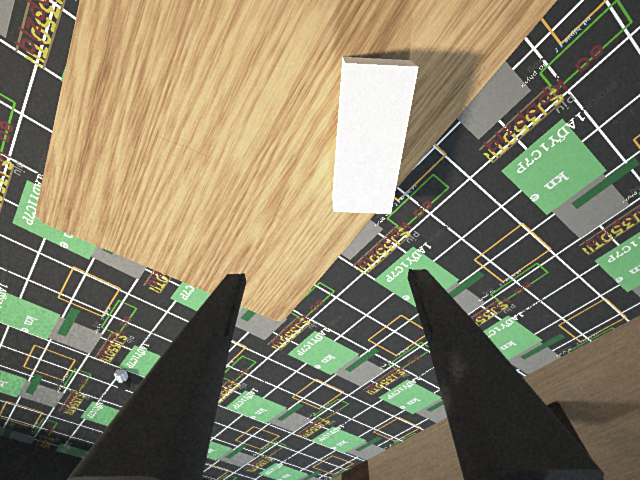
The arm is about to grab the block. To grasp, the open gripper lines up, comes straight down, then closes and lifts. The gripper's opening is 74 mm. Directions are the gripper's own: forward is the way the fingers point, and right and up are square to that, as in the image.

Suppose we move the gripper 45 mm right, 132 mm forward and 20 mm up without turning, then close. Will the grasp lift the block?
Yes.

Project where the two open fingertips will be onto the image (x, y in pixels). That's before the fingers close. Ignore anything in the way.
(333, 135) and (435, 132)

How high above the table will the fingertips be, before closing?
18 mm

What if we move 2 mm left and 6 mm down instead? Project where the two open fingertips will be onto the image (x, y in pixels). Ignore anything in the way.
(243, 286) and (402, 282)

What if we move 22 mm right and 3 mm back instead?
(292, 281) and (458, 277)

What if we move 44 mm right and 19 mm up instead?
(342, 240) and (518, 236)

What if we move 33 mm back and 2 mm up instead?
(229, 329) and (426, 325)

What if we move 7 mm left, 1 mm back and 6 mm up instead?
(227, 268) and (393, 264)

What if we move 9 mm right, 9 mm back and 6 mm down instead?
(263, 300) and (429, 296)

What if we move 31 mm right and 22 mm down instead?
(315, 309) and (466, 306)

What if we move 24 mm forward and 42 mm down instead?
(263, 304) and (391, 301)
